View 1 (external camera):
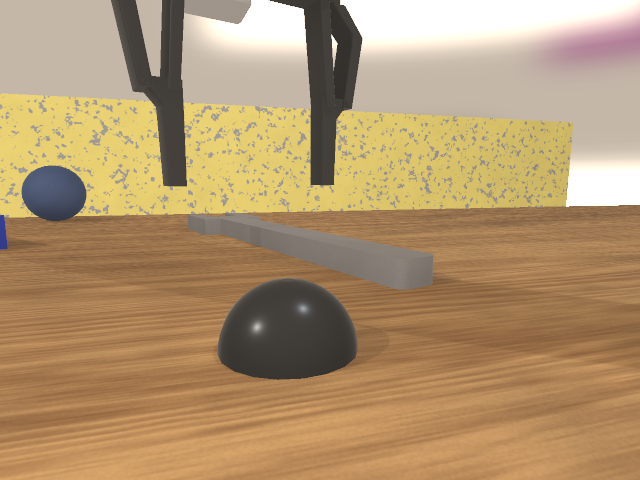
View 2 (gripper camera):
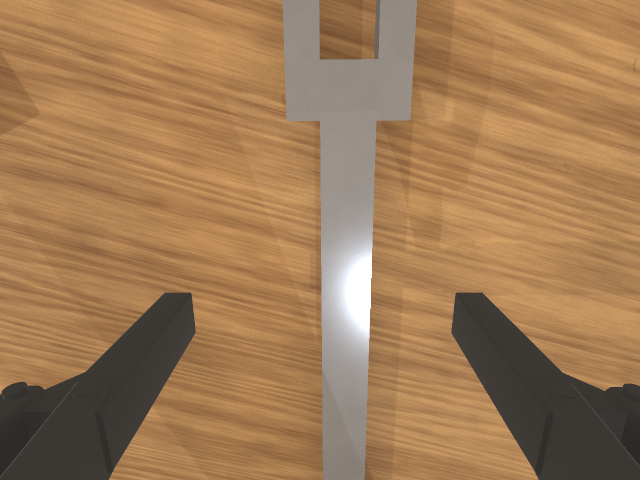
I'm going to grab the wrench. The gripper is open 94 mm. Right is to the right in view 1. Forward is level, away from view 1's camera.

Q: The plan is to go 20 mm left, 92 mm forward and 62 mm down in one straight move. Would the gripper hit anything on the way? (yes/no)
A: yes
